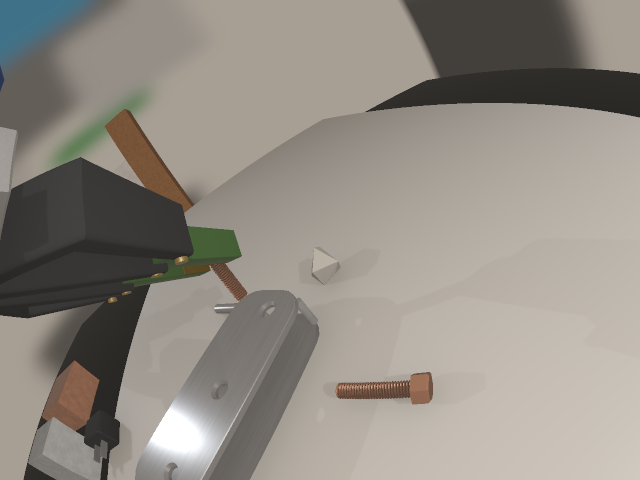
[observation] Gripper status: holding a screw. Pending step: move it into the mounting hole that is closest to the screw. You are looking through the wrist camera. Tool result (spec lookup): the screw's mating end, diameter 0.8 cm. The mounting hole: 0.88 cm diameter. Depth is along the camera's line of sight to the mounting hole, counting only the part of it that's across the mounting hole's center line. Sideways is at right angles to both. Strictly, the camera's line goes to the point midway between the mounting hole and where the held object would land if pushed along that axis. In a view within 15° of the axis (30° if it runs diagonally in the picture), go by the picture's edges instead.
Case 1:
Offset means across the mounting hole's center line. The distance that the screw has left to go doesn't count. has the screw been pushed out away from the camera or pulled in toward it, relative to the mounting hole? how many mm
pushed out away from the camera, 4.6 mm

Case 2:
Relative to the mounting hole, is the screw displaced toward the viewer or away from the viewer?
Away from the viewer

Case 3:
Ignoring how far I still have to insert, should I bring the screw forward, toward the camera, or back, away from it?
I should bring it forward.

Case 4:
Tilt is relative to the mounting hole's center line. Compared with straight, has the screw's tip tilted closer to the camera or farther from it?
Closer to the camera.

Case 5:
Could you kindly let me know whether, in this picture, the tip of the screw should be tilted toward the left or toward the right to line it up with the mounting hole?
The tip should be tilted toward the right.

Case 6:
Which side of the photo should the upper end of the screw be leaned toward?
The left.

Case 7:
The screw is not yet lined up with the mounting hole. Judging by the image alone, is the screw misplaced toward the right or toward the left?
Toward the left

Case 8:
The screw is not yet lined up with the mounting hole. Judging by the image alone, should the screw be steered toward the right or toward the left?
Toward the right
